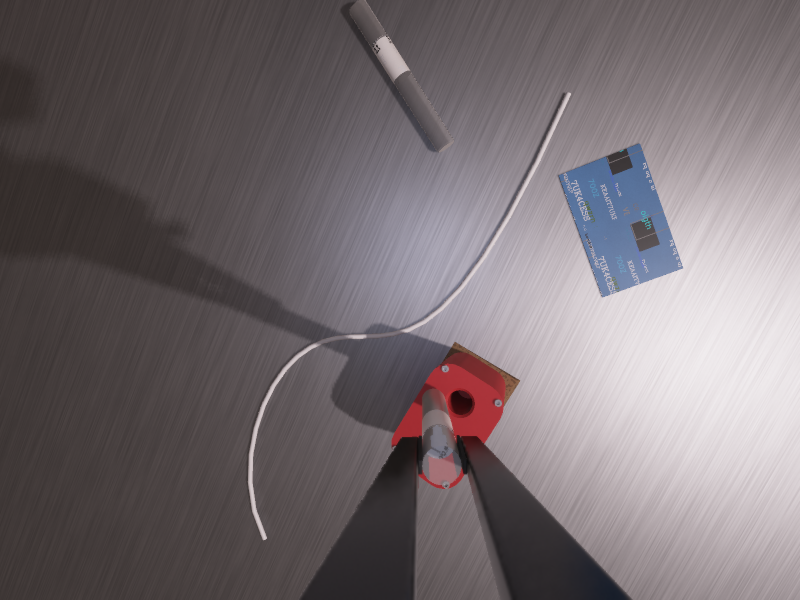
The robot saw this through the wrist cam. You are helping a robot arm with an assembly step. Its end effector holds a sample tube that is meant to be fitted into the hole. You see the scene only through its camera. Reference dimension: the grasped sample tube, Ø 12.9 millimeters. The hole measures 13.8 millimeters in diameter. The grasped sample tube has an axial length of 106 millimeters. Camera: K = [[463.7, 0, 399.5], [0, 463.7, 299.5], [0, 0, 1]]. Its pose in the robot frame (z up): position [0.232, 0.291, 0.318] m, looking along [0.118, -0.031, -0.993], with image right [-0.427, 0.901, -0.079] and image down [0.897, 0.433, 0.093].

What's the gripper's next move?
Swing the sample tube's back end 11° left, pivoting on its tip. Move the sample tube 0.014 m right and 0.002 m down in the image. Then slide it straight in.

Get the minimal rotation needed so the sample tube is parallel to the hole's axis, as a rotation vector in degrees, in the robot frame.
[10, 5, 1]

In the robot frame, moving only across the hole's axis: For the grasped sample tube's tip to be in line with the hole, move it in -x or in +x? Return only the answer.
-x

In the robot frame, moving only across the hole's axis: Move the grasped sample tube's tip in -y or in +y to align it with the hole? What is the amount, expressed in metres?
0.013 m +y

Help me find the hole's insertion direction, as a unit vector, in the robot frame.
[0.02, 0.19, -0.98]

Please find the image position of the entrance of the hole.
[459, 403]

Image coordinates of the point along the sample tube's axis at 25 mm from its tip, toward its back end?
[434, 410]

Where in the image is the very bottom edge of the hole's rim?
[459, 415]

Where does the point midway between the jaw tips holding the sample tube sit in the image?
[439, 441]

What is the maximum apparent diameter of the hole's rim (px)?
26

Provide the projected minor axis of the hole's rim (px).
24

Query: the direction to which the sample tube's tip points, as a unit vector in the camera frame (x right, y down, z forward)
[0.05, 0.01, 1.00]

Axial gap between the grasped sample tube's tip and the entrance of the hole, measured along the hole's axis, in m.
Unclear from nearly end-on: about 0.000 to 0.016 m. A side view would settle it.

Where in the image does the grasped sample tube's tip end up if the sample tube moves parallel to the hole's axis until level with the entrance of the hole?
[434, 398]
